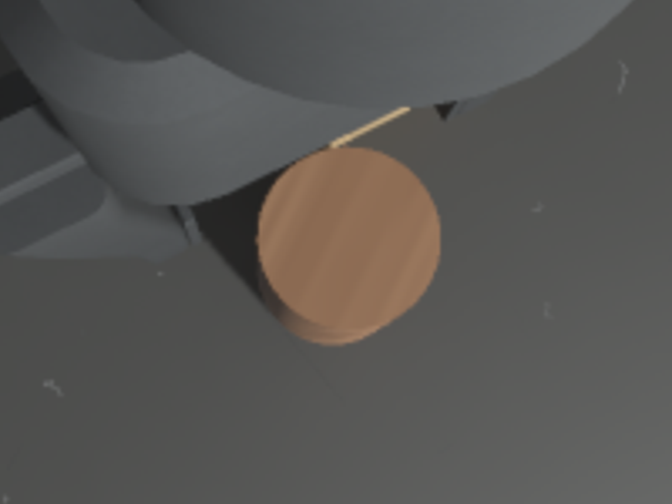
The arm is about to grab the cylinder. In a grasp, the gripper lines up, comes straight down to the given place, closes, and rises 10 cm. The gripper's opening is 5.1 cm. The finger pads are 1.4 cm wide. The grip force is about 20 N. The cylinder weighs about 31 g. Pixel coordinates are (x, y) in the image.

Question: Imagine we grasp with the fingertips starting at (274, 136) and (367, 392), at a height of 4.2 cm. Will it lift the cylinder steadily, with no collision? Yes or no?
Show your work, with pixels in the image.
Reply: Way in: clear.
The fingers overlap it by 2.2 cm from their tips.
Width at the pads: 3.1 cm
Once gripped, the pads press on it head-on.
Weight: about 31 g
Center of mass: (339, 254), 0.5 cm horizontally from the middle of where it's gripped
The pads can hold that.
Answer: Yes
